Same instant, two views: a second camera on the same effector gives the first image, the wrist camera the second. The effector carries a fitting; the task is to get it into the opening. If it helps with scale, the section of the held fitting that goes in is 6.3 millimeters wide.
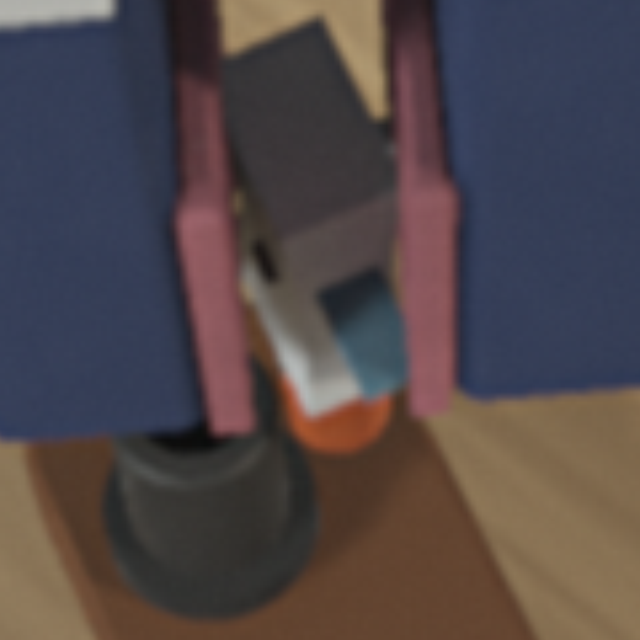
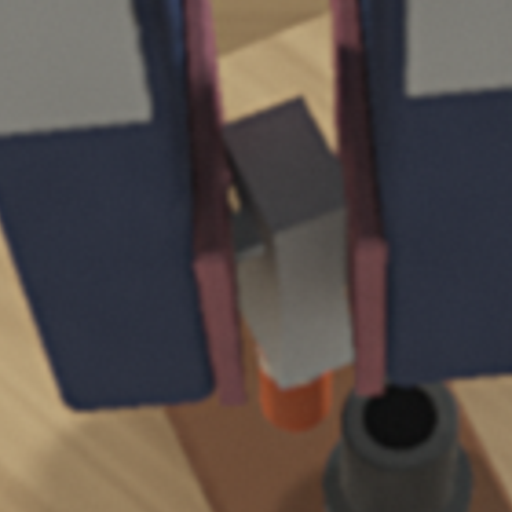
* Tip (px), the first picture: [339, 407]
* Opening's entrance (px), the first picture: [191, 406]
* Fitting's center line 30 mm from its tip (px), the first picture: [306, 162]
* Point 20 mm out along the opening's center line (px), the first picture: [159, 235]
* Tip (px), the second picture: [296, 404]
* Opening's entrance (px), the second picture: [400, 416]
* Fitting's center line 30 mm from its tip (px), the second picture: [289, 193]
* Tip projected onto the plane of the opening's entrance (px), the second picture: [296, 409]
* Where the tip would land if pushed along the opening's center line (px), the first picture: [340, 415]

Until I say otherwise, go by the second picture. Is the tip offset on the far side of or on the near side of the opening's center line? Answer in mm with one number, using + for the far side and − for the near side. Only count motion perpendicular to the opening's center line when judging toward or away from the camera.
1.1

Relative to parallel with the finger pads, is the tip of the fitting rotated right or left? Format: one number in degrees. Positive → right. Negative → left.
-2

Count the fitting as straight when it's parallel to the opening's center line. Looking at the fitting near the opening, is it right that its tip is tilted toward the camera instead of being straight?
Yes

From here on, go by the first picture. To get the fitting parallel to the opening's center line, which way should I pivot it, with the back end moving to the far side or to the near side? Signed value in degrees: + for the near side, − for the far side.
-4
